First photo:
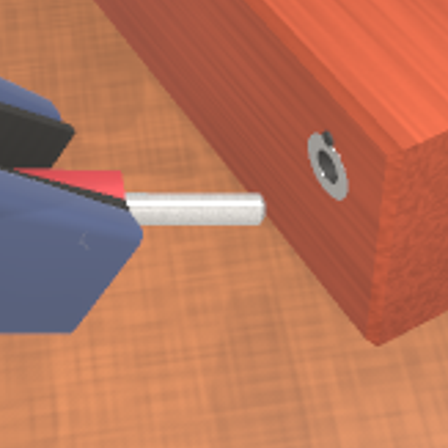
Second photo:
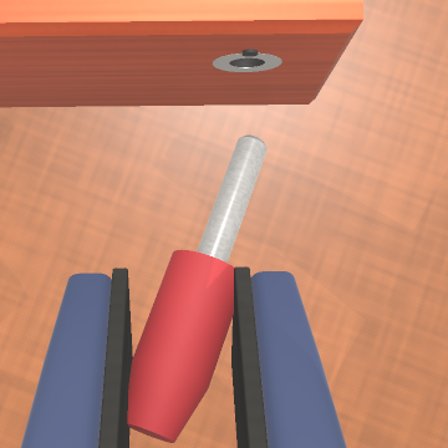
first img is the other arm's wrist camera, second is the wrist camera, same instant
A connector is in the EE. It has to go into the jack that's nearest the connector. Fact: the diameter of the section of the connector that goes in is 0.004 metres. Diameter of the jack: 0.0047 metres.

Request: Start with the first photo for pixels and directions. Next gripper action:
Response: Swing the connector's rear end 24 deg toward the bottom of the picture and 2 deg to the near side, pivoting on its leading end. Shift the connector 1.4 mm toward the top of the picture and 0.6 mm to the near side. Then guide it straight in.
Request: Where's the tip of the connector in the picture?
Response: [262, 209]
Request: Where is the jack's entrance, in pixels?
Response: [327, 166]
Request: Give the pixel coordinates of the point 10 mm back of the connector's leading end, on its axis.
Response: [183, 209]
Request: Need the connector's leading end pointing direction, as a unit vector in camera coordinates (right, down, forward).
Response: [0.97, -0.02, 0.24]
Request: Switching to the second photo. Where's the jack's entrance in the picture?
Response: [247, 62]
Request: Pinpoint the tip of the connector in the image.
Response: [253, 140]
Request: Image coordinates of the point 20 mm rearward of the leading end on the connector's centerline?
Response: [203, 281]
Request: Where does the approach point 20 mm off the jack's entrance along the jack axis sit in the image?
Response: [250, 215]
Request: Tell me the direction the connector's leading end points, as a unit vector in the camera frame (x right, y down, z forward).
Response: [0.34, -0.86, 0.38]
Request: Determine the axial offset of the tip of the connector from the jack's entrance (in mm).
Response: 10.1
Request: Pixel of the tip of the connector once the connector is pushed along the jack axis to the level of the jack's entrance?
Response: [252, 65]
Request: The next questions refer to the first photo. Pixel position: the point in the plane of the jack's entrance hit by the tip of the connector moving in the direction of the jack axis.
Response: [330, 177]
